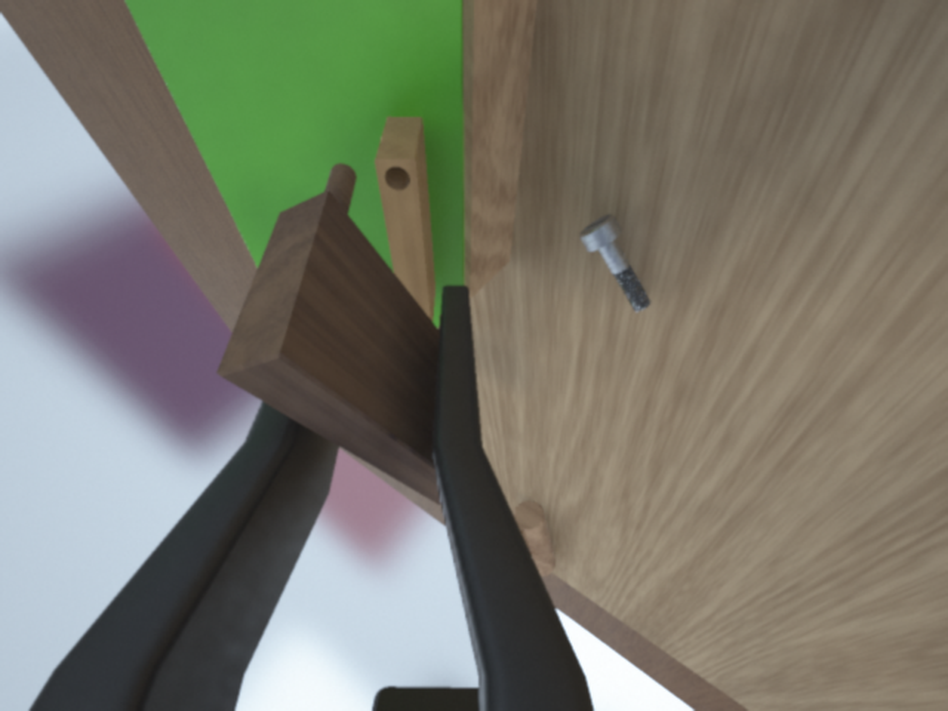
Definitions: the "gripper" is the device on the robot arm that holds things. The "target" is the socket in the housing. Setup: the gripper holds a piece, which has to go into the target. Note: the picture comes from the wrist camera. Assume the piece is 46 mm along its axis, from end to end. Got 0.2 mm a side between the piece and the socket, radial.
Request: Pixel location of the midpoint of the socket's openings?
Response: (409, 264)
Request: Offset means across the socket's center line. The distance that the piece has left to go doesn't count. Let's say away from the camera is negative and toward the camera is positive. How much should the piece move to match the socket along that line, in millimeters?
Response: -5.5 mm
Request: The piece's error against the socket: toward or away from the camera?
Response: Toward
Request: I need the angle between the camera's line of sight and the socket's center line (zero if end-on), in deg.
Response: 41 degrees
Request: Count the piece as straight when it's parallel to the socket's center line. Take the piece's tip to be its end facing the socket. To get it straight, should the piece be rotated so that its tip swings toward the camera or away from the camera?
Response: Away from the camera
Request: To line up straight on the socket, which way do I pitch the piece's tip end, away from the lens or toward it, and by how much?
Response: Away from the lens, 2°
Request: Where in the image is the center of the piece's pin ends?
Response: (405, 256)
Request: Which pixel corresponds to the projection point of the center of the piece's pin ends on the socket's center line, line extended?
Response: (407, 276)
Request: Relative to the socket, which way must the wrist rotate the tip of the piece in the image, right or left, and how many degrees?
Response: Right, 2 degrees
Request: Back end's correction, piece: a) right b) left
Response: b
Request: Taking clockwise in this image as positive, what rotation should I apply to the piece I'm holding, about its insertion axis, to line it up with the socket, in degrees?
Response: +24°
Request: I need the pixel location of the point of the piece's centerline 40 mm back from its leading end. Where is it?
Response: (388, 423)
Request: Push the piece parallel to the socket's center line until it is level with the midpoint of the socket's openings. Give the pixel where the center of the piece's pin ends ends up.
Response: (406, 244)
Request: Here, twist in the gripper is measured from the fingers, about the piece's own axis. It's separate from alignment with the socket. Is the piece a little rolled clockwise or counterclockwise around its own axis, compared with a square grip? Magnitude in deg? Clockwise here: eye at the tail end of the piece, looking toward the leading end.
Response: Counterclockwise, 24 degrees
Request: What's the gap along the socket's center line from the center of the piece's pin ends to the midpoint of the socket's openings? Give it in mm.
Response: 4.1 mm
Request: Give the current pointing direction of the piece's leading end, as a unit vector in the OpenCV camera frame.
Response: [-0.02, -0.81, 0.58]
